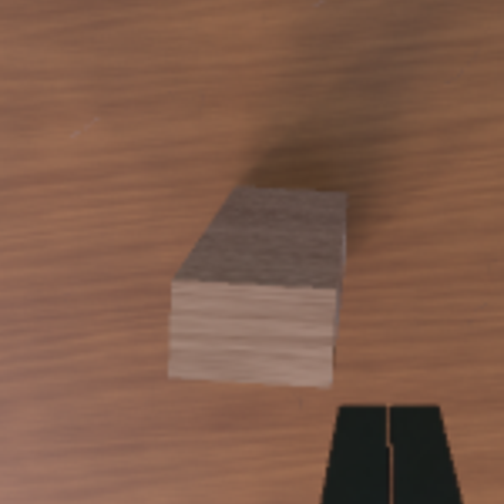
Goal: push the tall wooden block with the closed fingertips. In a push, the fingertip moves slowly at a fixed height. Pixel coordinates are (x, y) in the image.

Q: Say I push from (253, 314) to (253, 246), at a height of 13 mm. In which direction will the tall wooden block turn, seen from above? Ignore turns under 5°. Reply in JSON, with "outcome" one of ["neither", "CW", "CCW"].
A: {"outcome": "CW"}
